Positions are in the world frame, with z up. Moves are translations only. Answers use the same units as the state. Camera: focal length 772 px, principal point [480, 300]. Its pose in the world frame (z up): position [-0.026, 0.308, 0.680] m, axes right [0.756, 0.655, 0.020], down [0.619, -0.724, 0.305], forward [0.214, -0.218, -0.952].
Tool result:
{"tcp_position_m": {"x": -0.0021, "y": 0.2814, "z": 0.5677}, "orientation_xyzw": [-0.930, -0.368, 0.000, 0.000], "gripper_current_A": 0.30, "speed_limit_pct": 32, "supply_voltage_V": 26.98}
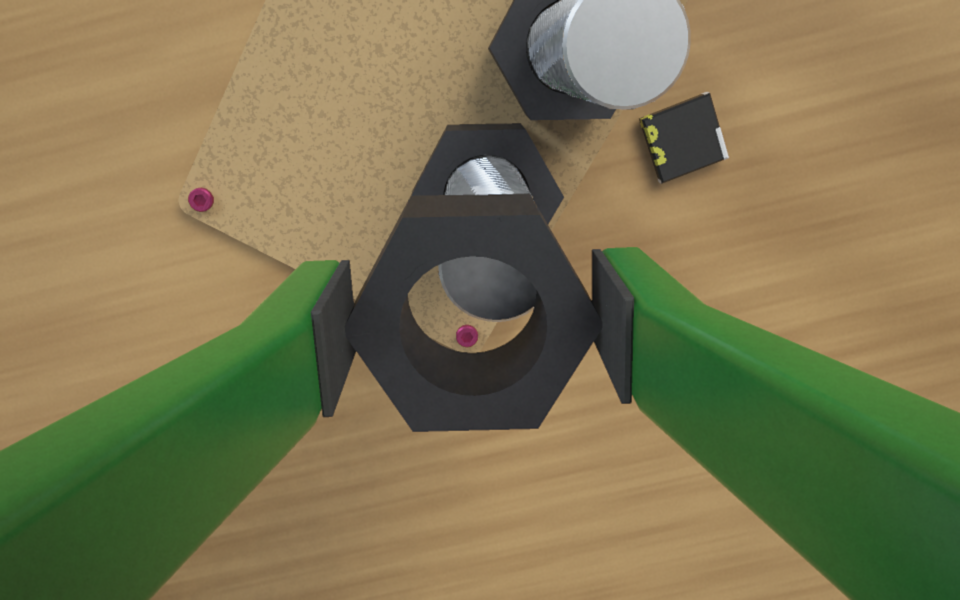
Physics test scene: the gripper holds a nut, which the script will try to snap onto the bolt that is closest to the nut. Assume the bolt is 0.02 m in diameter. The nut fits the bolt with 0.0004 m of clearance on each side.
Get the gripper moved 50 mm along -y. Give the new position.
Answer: {"x": -0.0021, "y": 0.2314, "z": 0.5677}

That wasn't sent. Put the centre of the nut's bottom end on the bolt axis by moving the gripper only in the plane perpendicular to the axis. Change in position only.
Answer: {"x": 0.0005, "y": 0.0057, "z": 0.0000}
